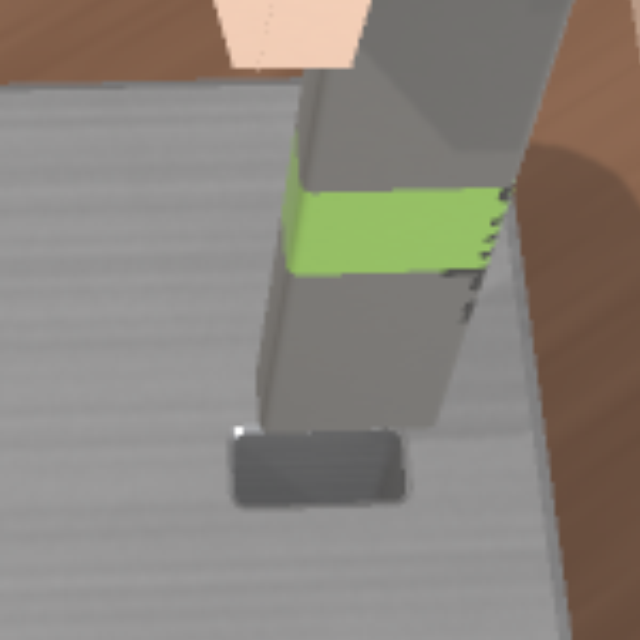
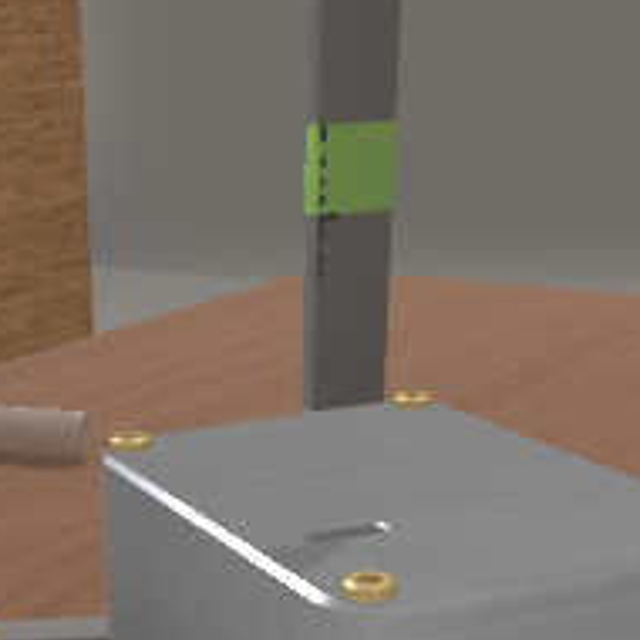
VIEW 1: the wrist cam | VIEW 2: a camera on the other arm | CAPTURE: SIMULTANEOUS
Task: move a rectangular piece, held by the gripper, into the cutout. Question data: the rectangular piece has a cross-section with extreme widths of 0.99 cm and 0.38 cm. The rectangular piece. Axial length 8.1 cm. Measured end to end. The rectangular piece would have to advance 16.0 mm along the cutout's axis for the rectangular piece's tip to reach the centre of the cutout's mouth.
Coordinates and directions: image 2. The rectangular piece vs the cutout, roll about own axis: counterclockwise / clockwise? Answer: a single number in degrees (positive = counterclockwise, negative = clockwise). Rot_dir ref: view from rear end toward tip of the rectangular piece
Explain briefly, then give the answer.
Across its tip, its midline runs from (306, 408) to (378, 398)
Matched to the cutout, that would run from (306, 408) to (378, 398)
So it's rolled about 0°
Final answer: 0

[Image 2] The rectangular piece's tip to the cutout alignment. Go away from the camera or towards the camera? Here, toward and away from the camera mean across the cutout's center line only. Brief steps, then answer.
Image 2: tip at (342, 403), cutout at (346, 531)
Image 1: tip at (346, 395), cutout at (319, 465)
Let g be the gap along the axis, d the offset away from image 2's camera, and s the offset to the right in image 2
s ≈ -0.8 mm
In image 2 it looks 15.5 mm out along the axis: 0.95 g + 0.32 d = 15.5
In image 1 it looks 3.9 mm out along the axis: 0.32 g - 0.93 d + 0.19 s = 3.9
Solving: g = 15.9 mm, d = 1.1 mm
Final answer: towards

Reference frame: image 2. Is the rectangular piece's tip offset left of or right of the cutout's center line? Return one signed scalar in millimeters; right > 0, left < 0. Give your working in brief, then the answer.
Tip at (342, 403), cutout at (346, 531)
Gap along the axis ≈ 16.0 mm
Pushed straight in, it lands at (339, 528)
Its miss has a component of 6.2 px left
Scale that way ≈ 8.03 px/mm
Offset = 6.2 / 8.03 = 0.8 mm
Final answer: -0.8

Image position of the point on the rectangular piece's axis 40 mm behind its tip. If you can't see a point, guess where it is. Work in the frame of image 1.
(423, 74)

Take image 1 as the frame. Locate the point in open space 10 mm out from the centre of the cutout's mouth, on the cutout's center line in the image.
(333, 407)

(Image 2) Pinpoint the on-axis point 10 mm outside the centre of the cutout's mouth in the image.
(348, 453)

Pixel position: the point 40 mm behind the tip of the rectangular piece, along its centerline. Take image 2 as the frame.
(353, 46)

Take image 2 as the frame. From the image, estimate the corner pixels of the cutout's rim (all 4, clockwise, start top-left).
(301, 532), (373, 520), (390, 529), (317, 542)

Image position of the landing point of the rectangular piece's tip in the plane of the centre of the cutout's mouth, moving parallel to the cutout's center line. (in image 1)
(322, 488)
